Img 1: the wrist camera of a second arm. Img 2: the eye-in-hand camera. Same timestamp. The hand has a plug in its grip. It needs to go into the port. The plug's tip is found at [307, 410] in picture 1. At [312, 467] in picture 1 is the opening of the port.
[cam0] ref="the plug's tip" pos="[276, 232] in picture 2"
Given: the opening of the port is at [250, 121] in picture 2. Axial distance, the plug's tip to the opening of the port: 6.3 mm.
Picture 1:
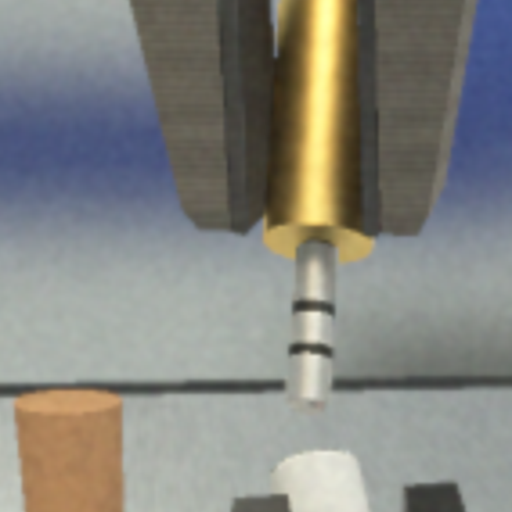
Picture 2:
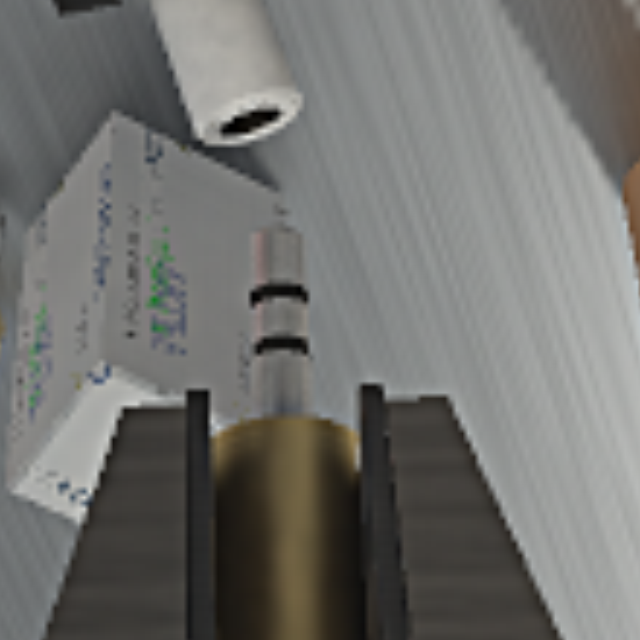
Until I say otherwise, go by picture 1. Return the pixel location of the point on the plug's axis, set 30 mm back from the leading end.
[329, 59]
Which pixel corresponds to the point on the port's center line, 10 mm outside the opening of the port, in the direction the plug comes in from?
[285, 351]
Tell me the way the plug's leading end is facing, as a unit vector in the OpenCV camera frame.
[-0.05, 0.99, -0.13]
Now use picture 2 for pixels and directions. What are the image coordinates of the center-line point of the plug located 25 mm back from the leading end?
[291, 617]
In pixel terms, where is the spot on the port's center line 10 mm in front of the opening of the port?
[301, 266]
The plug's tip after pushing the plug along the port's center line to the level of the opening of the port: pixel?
[244, 143]
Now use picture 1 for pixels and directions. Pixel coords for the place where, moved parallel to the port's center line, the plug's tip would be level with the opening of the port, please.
[323, 482]
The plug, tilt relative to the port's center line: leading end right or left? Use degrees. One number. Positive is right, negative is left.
-16.0
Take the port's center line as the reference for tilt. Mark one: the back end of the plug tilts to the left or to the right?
right
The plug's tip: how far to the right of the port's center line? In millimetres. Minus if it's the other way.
+1
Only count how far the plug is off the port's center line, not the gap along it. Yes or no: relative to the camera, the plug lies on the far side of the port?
Yes
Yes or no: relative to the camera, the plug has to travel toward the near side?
Yes
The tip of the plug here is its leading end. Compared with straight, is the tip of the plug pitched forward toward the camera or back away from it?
The tip is pitched back away from the camera.
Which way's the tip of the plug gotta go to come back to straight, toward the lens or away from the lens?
Toward
